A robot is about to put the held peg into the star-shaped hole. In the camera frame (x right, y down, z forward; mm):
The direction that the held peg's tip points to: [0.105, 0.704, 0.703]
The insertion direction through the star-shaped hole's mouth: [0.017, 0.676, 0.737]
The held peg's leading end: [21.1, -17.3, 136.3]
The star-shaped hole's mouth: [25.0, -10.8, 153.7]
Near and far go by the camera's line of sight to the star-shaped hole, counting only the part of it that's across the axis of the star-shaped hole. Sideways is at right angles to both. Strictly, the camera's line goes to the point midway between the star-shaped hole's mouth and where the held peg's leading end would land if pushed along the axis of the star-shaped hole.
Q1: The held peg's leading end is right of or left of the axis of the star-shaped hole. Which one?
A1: Left
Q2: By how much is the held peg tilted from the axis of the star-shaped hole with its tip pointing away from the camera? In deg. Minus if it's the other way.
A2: -1
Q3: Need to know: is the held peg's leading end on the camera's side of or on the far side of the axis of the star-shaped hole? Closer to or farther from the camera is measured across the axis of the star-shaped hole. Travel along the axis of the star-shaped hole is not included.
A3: Camera's side
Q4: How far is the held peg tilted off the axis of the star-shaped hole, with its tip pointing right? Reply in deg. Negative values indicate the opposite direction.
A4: +5
